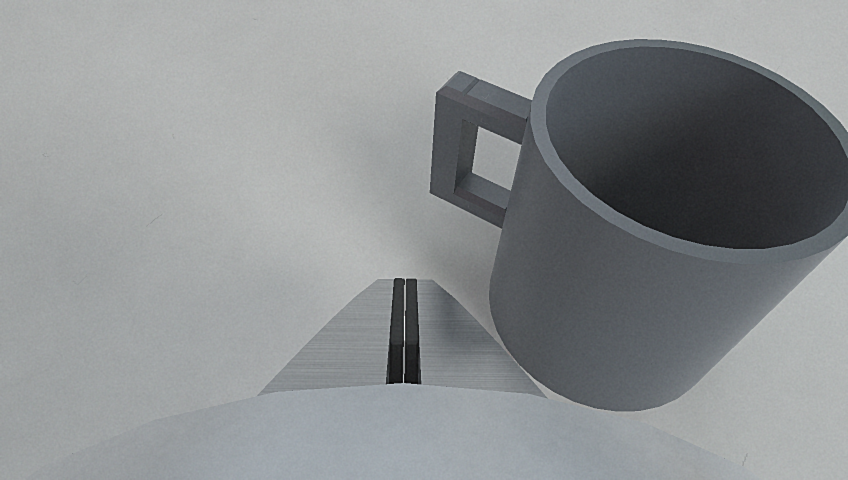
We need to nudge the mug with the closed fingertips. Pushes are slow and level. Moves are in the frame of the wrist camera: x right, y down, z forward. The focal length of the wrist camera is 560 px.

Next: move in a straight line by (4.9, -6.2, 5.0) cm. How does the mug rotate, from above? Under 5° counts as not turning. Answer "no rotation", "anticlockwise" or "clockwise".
clockwise

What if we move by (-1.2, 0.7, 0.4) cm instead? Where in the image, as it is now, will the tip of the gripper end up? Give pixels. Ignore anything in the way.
(351, 343)

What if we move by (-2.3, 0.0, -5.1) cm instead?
(210, 364)

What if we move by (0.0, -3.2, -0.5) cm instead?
(403, 167)

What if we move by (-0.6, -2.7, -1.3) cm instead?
(373, 186)

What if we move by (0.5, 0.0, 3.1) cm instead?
(424, 298)

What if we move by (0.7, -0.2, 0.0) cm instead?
(435, 303)

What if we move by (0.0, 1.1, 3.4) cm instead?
(408, 338)

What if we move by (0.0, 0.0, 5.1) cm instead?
(410, 291)
